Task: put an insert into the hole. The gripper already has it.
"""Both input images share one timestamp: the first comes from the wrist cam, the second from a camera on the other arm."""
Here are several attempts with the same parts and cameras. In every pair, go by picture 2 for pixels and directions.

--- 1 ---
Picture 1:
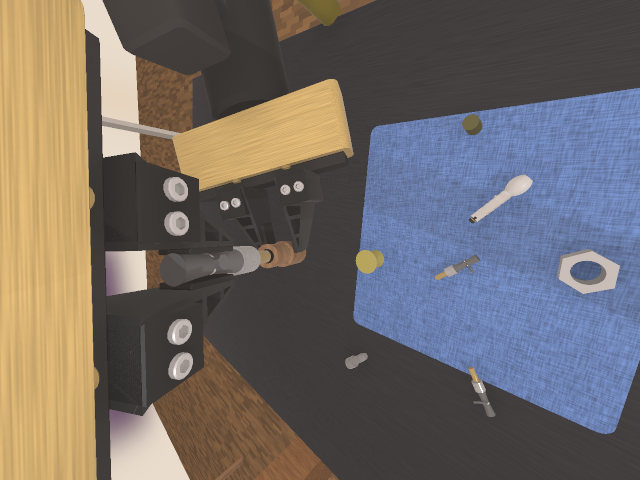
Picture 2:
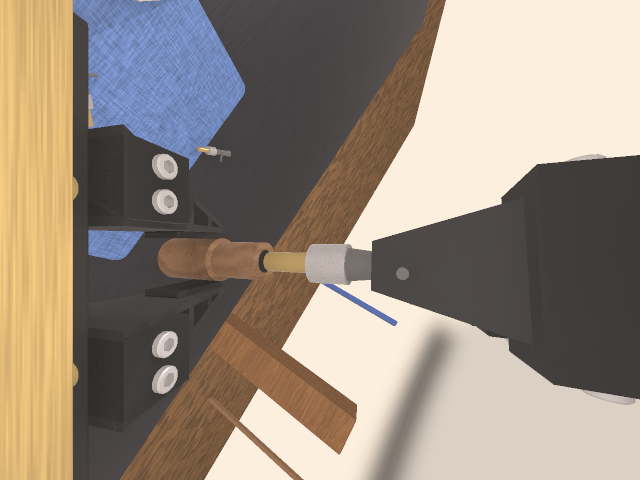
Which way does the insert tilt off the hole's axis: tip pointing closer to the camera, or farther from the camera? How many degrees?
0°
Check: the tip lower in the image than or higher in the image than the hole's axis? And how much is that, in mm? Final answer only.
0 mm
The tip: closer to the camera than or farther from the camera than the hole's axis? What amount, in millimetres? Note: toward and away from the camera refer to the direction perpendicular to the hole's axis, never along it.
0 mm

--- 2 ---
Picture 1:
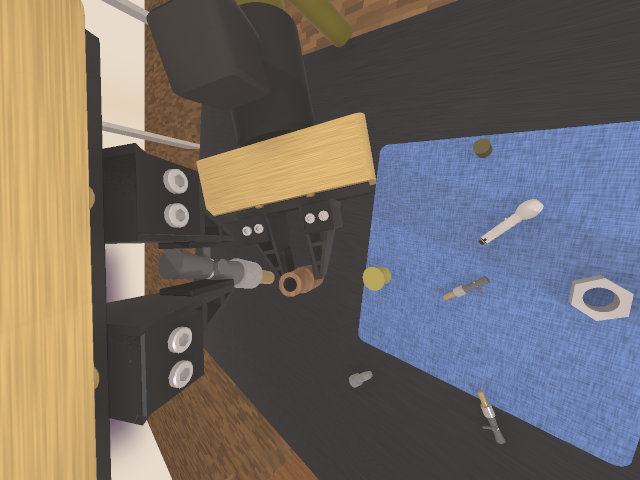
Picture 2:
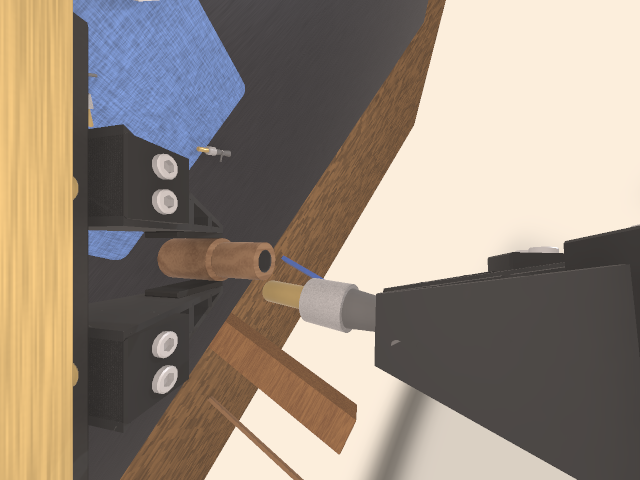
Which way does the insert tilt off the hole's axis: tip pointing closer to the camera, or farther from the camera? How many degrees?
farther, 11°
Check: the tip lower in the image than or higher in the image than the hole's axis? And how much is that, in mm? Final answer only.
lower, 10 mm
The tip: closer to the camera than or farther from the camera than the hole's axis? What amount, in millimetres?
closer, 4 mm

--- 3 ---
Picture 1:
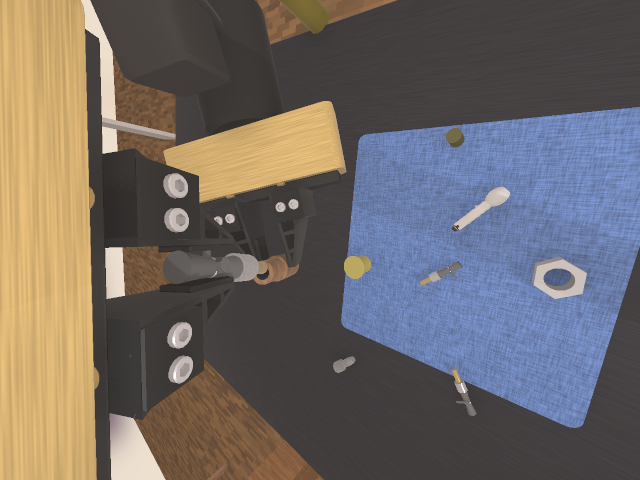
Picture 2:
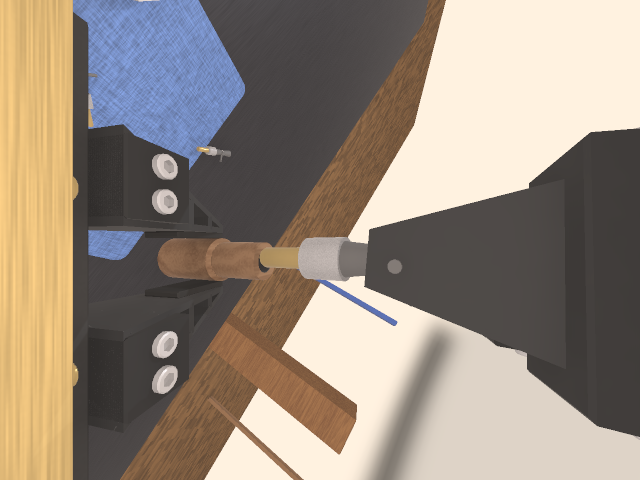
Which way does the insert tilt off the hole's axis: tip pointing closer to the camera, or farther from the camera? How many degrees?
farther, 7°
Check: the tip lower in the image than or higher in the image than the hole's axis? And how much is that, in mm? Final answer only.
higher, 1 mm
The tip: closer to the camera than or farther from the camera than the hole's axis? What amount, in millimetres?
closer, 3 mm

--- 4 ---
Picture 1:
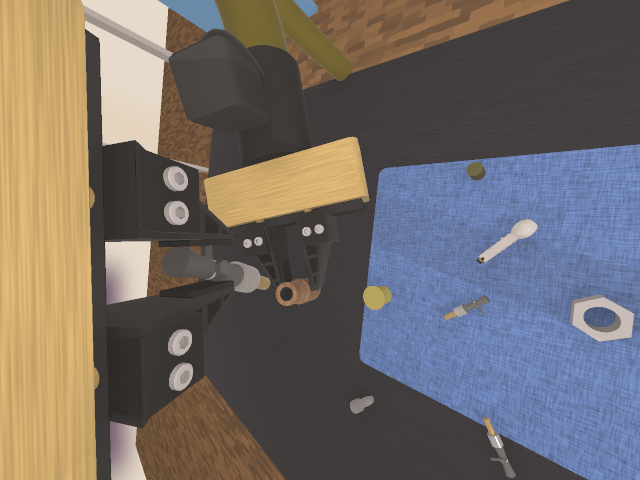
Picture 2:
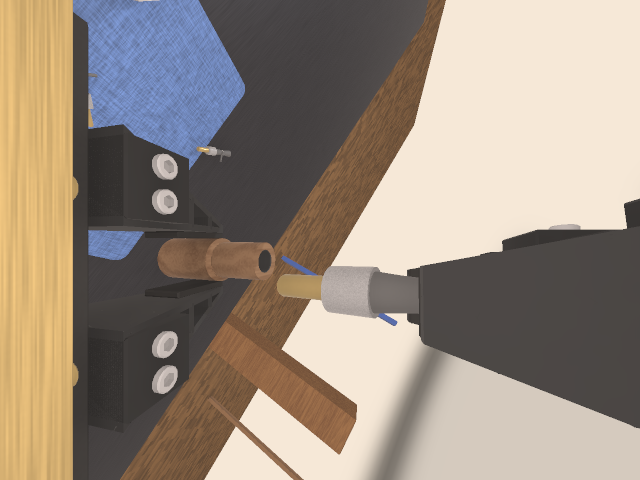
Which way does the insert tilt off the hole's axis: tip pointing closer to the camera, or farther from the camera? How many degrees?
farther, 9°
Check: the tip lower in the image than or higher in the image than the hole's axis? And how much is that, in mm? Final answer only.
lower, 8 mm
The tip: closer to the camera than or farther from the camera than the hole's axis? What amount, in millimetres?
closer, 6 mm

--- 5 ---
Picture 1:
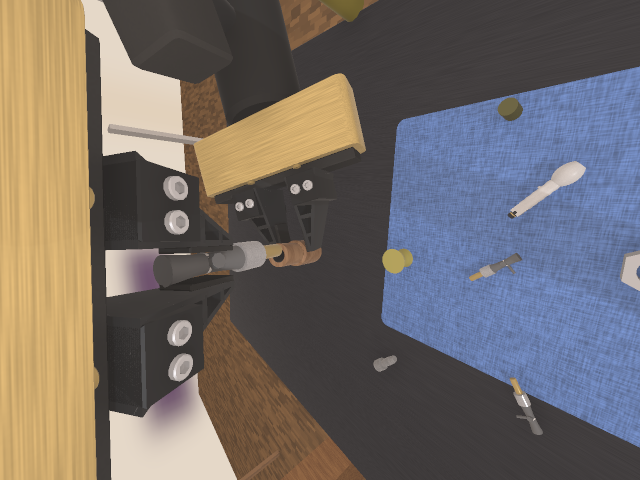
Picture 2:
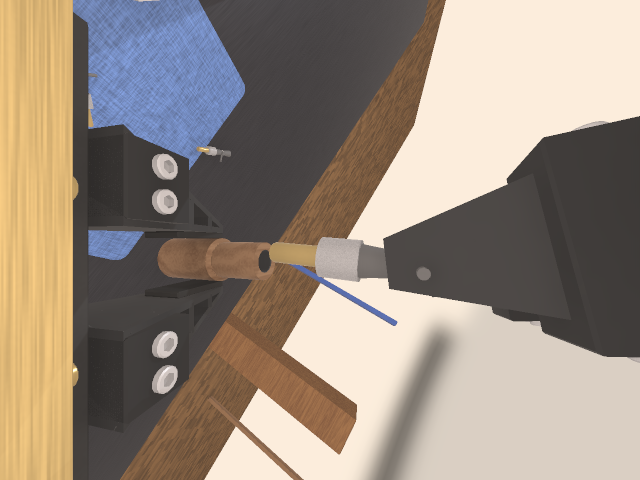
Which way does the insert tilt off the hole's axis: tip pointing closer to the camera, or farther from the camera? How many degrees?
closer, 3°
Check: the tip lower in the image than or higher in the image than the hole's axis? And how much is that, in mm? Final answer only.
higher, 3 mm
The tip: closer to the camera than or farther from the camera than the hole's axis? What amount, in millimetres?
closer, 3 mm

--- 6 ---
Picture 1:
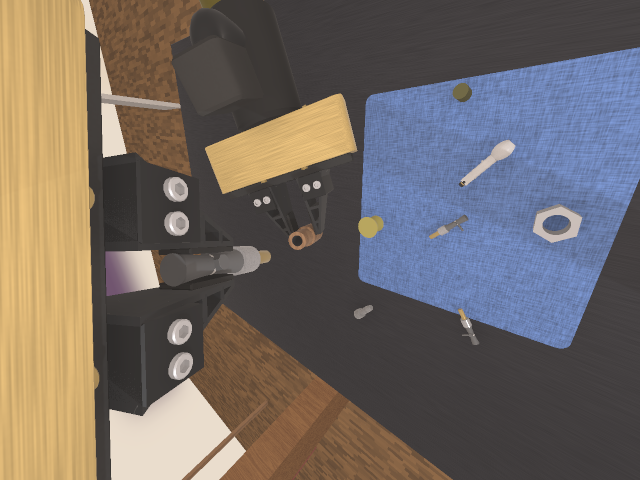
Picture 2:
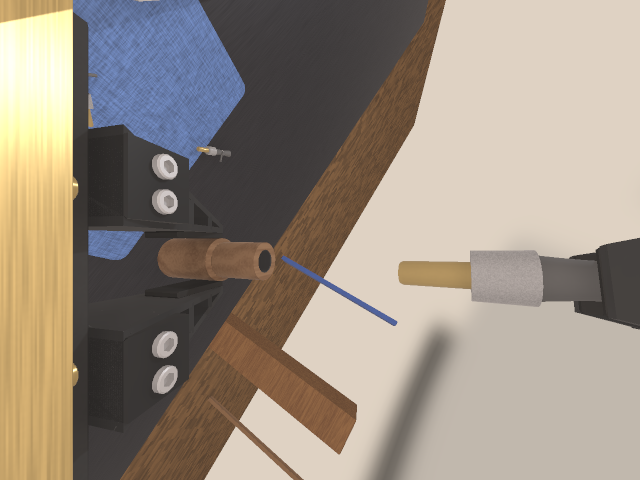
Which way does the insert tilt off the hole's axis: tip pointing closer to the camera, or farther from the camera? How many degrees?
farther, 10°
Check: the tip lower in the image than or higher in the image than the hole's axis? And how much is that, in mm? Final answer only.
lower, 2 mm
